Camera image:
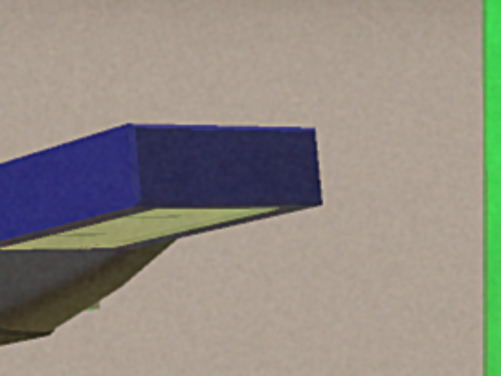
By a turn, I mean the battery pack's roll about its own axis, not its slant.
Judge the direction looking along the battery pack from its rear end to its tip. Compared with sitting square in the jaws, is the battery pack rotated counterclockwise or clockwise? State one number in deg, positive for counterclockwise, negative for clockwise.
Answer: -5
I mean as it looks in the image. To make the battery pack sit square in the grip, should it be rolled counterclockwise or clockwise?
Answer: clockwise
